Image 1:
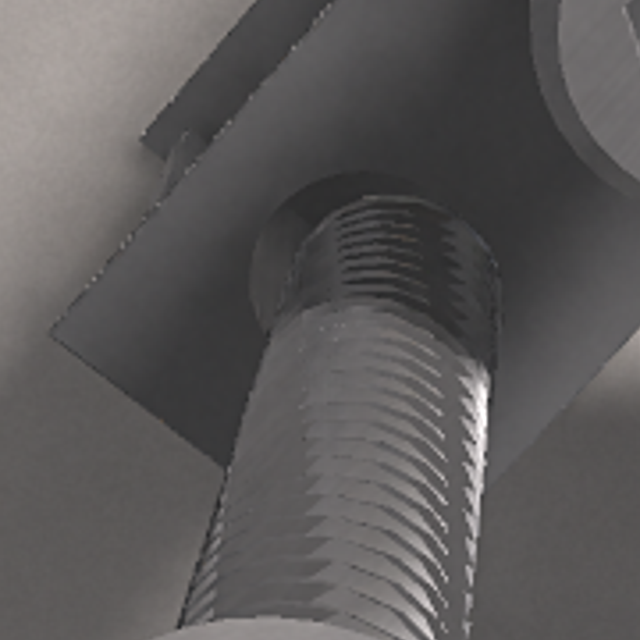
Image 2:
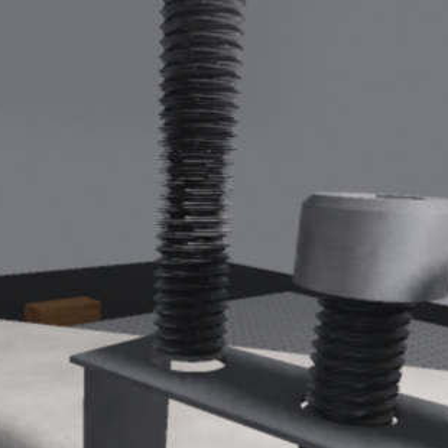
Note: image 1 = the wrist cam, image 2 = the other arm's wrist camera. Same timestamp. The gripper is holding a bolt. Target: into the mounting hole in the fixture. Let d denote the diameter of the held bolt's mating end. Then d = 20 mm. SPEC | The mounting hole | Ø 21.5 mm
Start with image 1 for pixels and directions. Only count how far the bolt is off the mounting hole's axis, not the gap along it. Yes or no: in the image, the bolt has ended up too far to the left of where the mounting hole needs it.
No
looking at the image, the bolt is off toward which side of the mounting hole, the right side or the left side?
the right side
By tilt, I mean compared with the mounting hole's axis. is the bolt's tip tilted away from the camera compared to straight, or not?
no
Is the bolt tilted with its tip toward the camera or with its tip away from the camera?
It's tilted 2° with its tip toward the camera.
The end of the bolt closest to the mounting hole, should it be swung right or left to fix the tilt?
It should be swung left.
